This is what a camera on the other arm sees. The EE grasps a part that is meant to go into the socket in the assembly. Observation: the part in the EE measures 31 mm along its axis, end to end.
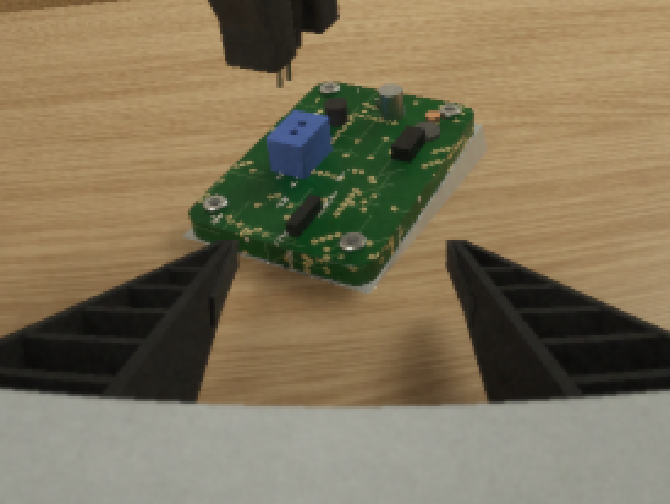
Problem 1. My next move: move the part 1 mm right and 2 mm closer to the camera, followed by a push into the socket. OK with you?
No. Swing the part's rear end 6° left, pivoting on its tip. Then make that move, and push it straight in.
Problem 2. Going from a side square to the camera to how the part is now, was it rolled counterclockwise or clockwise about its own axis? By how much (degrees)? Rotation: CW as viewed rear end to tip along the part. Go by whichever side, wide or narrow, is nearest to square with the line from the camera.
Hard to tell from this view: somewhere between 45° clockwise and 3° counterclockwise. I'd look again from closer, or from another side.
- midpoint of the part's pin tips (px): (284, 83)
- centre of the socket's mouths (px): (297, 127)
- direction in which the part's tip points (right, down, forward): [0.00, 0.86, 0.51]
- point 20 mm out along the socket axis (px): (285, 45)
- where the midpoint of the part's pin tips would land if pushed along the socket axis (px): (290, 123)
